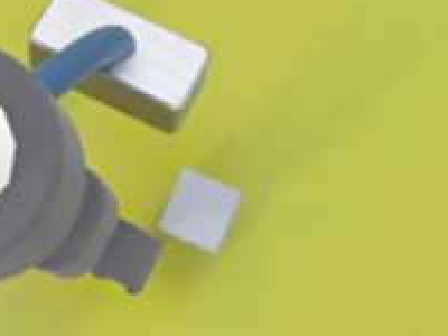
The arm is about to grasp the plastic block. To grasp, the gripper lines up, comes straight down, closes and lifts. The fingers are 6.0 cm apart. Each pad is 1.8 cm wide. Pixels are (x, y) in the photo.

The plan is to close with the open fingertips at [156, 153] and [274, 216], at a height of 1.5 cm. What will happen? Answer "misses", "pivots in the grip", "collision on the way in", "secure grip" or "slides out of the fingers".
secure grip
